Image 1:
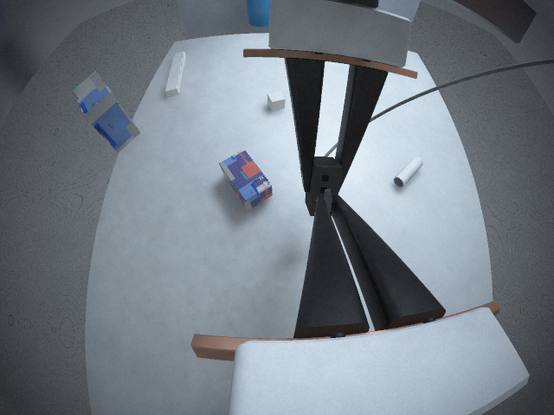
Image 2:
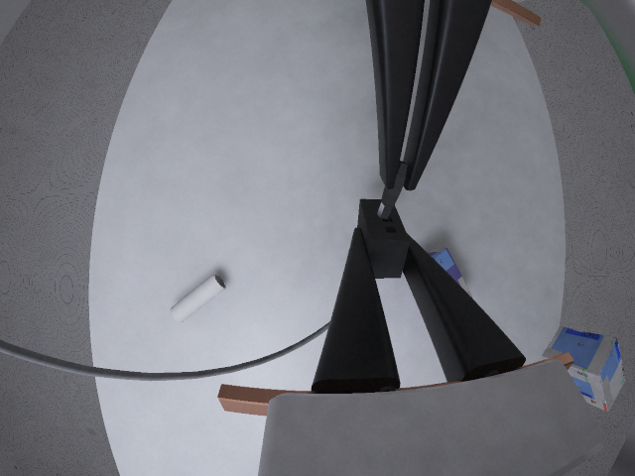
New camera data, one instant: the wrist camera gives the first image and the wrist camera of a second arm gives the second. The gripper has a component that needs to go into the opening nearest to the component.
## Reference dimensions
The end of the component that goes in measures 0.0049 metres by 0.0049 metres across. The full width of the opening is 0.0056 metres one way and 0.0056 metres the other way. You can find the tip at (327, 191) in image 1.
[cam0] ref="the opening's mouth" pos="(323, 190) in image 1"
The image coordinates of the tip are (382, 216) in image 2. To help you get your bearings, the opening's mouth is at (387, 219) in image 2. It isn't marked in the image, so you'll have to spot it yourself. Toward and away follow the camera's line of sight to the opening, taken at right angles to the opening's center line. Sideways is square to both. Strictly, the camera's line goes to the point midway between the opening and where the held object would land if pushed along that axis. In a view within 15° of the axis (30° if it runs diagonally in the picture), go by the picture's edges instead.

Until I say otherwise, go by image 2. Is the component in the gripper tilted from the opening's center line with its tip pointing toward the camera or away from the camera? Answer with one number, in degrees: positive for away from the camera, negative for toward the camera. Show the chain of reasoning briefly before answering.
If it were straight, the component would be seen about 59° from end-on
It's seen about 68° from end-on
Its tail end leans 68 - 59 = 9° away from the camera, so its tip points toward the camera
=> -9

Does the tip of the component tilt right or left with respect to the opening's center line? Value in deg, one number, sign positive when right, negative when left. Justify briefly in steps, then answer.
Tip at (382, 216)
30 mm back along its center line: (400, 168)
If it were straight, that would be at (388, 167)
The difference has a component of 11.9 px right
At about 1.88 px/mm, that's 11.9 / 1.88 = 6.3 mm
Its tail end leans asin(6.3 / 30) = 12° that way, so its tip points left
=> -12
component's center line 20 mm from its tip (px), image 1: (327, 204)
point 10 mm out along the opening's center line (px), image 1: (326, 195)
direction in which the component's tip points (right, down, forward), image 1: [0.18, -0.54, 0.83]
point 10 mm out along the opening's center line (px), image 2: (389, 204)
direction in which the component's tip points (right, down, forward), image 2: [-0.24, 0.83, 0.51]
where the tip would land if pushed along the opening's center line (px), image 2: (381, 218)
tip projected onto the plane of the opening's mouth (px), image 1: (327, 191)
